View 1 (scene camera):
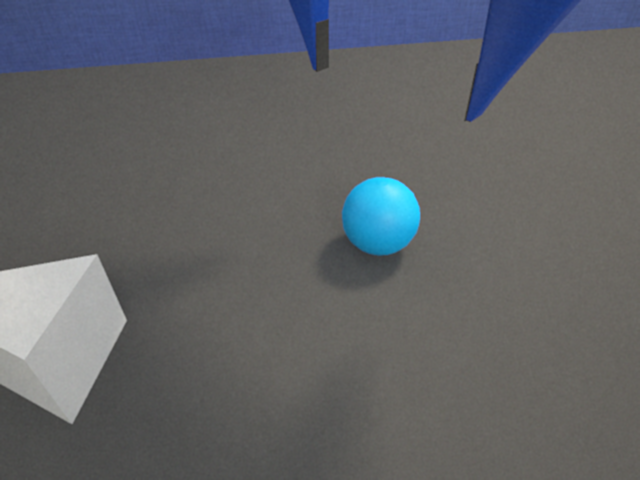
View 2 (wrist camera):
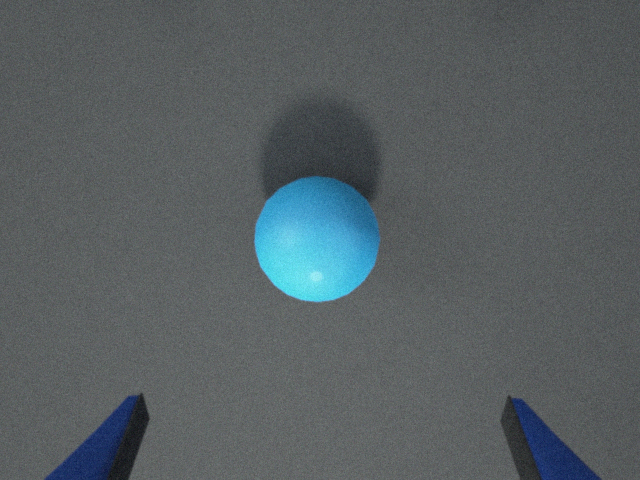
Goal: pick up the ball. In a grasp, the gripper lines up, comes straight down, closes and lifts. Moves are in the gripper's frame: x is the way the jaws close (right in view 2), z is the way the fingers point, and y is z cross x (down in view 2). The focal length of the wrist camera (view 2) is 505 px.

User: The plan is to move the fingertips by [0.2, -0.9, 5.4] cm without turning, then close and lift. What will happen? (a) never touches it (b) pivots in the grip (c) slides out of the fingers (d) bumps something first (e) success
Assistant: c
